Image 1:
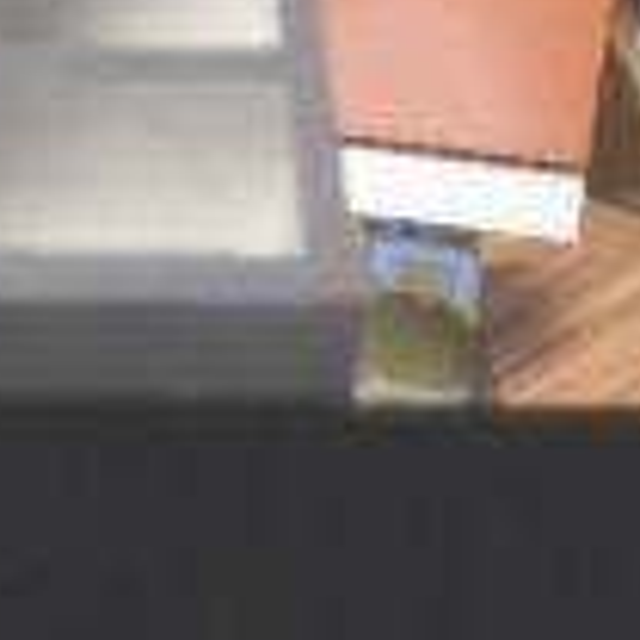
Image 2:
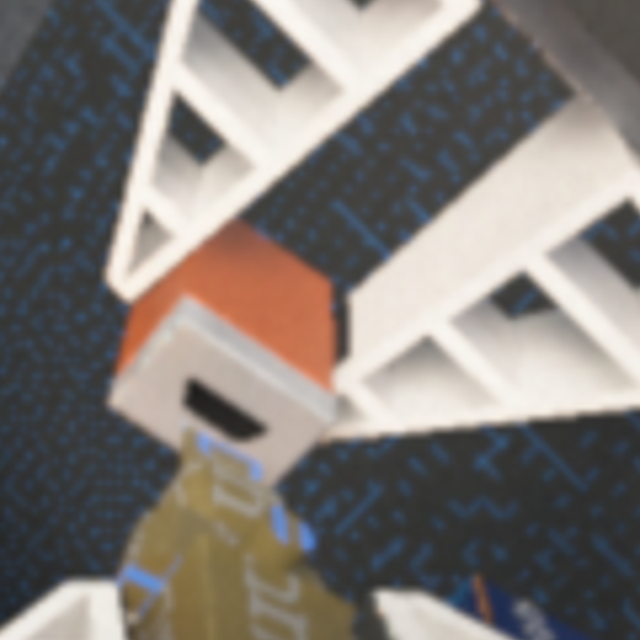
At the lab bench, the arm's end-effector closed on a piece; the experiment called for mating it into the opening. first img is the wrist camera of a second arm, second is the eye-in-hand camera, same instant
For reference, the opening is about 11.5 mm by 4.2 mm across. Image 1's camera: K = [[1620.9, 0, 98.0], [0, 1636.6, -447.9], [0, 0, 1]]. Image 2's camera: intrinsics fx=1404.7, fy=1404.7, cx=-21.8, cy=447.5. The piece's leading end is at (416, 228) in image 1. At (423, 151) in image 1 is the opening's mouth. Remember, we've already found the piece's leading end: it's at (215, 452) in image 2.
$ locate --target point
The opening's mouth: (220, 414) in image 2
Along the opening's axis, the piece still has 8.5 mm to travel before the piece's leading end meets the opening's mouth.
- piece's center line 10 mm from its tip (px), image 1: (418, 323)
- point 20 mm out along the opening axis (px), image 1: (405, 332)
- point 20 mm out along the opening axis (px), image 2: (210, 506)
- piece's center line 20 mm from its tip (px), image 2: (225, 555)
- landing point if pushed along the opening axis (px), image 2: (219, 415)
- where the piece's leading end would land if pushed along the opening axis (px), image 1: (423, 148)

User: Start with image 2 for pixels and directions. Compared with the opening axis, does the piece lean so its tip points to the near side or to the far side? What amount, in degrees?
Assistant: 0 degrees

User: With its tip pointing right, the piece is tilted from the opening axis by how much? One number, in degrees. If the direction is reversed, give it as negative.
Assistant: -6

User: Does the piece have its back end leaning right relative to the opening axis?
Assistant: yes
